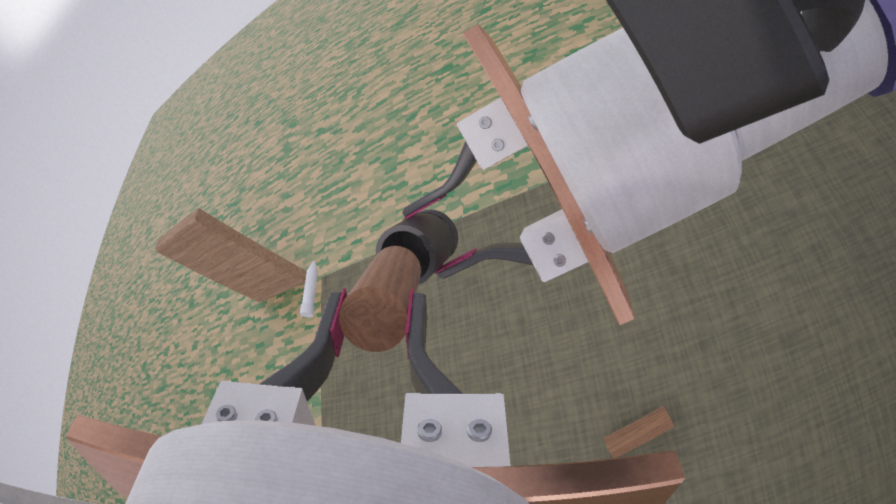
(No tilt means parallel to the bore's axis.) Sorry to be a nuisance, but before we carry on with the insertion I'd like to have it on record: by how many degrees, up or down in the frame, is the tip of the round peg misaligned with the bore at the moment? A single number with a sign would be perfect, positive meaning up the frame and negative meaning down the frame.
-4°
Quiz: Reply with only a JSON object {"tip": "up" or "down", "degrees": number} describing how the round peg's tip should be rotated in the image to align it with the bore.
{"tip": "up", "degrees": 4}
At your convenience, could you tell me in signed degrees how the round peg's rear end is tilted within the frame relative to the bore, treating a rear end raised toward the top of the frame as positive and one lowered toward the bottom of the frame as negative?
+4°
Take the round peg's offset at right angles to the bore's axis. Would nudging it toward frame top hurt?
No
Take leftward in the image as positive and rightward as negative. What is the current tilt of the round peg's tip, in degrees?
16°
